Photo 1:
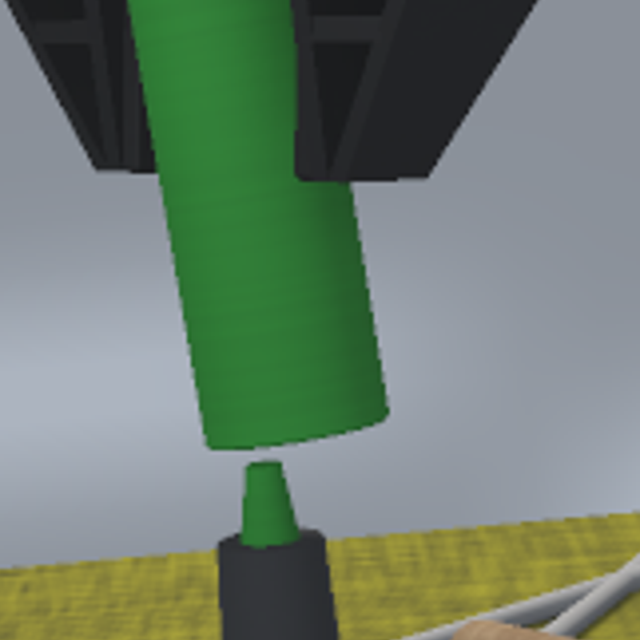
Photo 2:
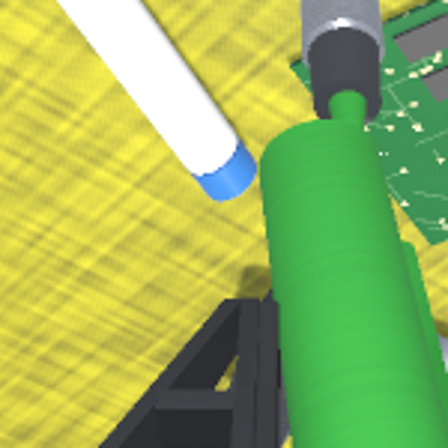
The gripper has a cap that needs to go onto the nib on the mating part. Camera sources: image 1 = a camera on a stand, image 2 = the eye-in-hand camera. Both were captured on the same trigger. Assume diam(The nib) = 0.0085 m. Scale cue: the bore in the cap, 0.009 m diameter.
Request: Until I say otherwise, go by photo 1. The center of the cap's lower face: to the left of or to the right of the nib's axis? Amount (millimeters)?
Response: 2.6 mm right

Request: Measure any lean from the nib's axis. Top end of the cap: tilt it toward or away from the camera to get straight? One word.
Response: toward

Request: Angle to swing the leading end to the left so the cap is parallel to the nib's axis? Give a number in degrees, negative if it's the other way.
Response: 4

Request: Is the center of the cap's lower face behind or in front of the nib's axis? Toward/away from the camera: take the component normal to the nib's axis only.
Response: in front

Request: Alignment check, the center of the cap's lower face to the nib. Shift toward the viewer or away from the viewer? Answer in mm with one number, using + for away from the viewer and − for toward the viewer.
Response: 2.4

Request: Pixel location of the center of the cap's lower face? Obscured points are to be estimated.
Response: x=297, y=433

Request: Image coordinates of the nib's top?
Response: x=263, y=464

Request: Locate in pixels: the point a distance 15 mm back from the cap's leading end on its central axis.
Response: x=261, y=221

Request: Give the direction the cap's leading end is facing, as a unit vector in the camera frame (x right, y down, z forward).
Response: [0.18, 0.98, 0.12]

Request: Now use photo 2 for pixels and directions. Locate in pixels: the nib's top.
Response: x=350, y=141

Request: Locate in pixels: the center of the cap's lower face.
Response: x=318, y=161

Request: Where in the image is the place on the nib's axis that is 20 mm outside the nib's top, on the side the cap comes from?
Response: x=363, y=302

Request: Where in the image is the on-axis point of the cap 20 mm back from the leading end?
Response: x=349, y=326

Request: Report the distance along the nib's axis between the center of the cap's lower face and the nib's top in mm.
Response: 2.4 mm

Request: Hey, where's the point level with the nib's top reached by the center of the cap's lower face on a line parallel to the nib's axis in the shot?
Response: x=317, y=144

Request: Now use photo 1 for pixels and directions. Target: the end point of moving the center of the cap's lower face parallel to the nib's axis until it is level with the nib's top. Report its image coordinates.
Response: x=300, y=466

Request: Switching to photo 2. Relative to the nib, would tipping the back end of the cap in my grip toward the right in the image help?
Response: No

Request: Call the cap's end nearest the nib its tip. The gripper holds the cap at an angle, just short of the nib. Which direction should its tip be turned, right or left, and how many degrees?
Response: Right, 6 degrees
